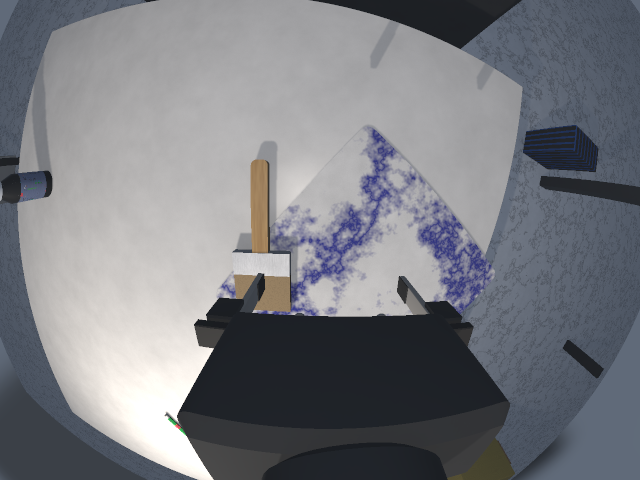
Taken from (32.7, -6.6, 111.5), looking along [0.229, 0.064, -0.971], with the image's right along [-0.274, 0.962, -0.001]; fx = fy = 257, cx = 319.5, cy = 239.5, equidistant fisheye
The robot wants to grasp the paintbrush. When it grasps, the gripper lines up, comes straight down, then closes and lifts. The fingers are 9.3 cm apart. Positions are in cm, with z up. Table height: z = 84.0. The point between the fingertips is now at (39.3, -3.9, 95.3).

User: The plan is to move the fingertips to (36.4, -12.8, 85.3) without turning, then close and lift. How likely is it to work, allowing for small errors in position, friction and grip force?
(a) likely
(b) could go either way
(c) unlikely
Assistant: b
